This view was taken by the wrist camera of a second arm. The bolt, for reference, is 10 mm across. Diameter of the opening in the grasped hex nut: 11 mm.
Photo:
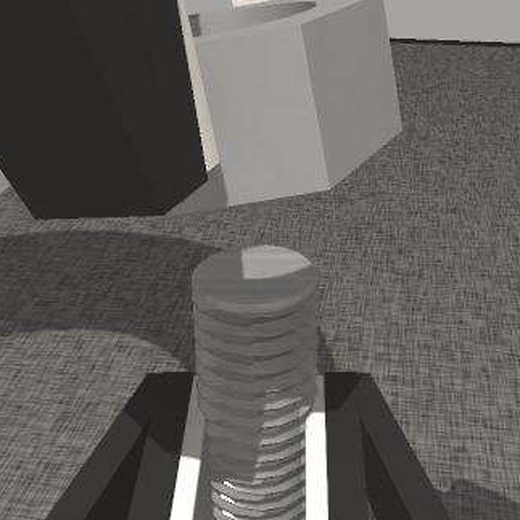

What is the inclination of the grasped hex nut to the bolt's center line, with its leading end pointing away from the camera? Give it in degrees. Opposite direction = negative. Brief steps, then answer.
If it were straight, the grasped hex nut would be seen about 69° from end-on
It's seen about 73° from end-on
Its back end leans 73 - 69 = 4° farther from the camera, so its leading end points closer to the camera
Answer: -4

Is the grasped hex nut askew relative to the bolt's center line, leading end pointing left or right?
right

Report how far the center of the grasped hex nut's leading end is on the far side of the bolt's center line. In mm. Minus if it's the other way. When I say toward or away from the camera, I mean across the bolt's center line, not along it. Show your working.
Leading end at [251, 160], bolt at [254, 272]
Gap along the axis ≈ 12.2 mm
Pushed straight on, it lands at [255, 333]
Its miss has a component of 61.0 px closer to the camera
Scale that way ≈ 7.59 px/mm
Offset = 61.0 / 7.59 = 8.0 mm
Answer: -8.0

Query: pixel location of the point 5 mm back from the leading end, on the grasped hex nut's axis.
[234, 80]

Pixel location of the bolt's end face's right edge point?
[316, 269]

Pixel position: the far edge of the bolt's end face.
[253, 243]

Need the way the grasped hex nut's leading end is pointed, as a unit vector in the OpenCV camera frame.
[0.18, 0.95, 0.27]
